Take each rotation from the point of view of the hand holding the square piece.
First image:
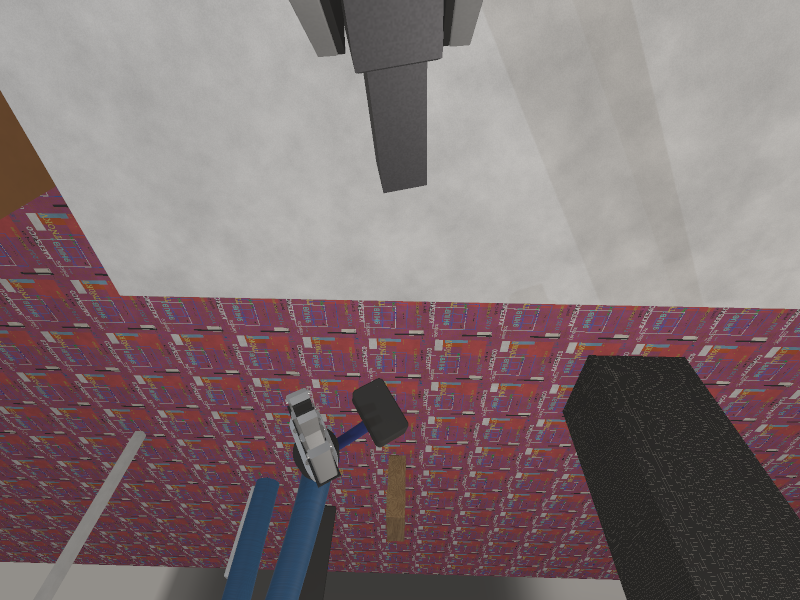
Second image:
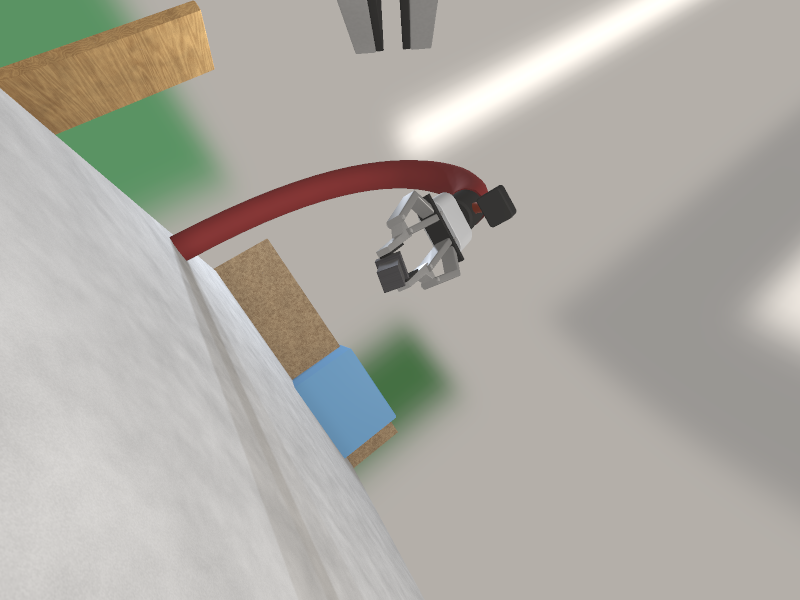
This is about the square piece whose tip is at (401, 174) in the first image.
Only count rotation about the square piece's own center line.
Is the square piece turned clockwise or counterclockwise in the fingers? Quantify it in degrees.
Counterclockwise, 10°
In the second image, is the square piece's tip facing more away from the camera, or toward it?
Toward
